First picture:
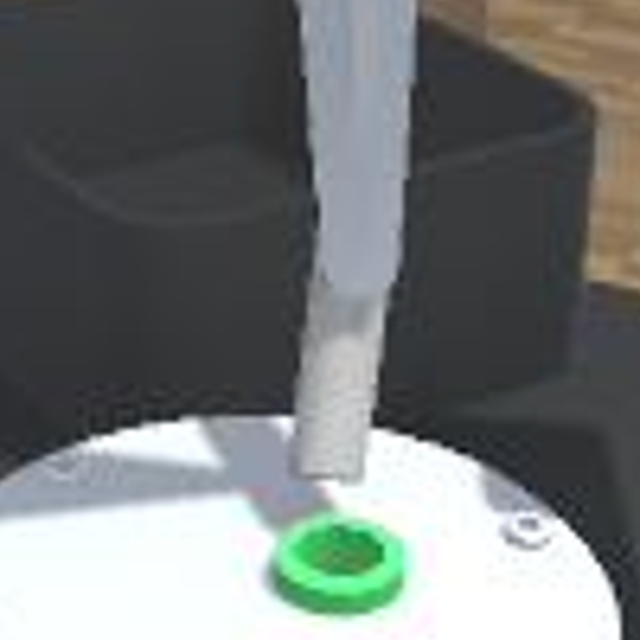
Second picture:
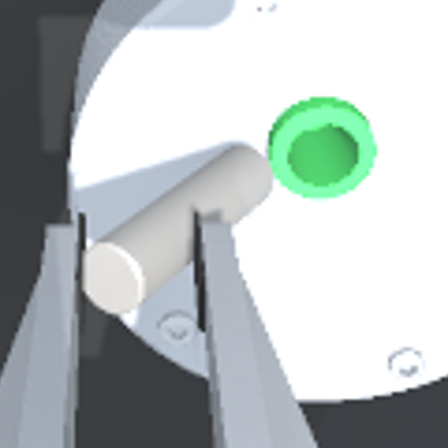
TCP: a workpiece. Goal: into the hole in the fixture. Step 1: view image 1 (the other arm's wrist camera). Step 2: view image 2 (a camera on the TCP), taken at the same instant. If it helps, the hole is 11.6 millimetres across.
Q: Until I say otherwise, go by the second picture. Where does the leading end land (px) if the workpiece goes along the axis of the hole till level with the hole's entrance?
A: (244, 165)
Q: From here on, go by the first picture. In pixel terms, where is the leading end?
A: (324, 479)
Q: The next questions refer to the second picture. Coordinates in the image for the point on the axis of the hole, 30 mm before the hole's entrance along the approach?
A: (357, 263)
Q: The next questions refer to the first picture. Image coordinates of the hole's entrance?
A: (340, 550)
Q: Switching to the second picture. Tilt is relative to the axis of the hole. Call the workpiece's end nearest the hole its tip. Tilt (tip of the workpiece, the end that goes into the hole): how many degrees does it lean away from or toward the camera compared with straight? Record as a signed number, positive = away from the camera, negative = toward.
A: 16°
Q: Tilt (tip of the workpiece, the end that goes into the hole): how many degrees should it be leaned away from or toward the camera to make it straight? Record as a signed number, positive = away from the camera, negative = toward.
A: -16°
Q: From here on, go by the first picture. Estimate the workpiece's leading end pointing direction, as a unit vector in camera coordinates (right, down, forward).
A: [-0.13, 0.99, 0.03]
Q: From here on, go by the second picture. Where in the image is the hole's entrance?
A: (323, 155)
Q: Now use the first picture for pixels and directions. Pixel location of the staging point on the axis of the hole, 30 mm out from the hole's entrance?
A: (349, 342)
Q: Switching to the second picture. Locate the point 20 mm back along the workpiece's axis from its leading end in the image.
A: (187, 219)
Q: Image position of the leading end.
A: (246, 174)
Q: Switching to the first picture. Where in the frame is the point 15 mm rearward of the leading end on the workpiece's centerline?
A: (339, 365)
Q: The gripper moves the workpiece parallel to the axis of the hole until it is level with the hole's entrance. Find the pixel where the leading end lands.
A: (323, 496)
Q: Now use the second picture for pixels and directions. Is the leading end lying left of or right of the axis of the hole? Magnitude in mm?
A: 12.7 mm left
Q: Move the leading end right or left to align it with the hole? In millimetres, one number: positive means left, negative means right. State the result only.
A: -12.7
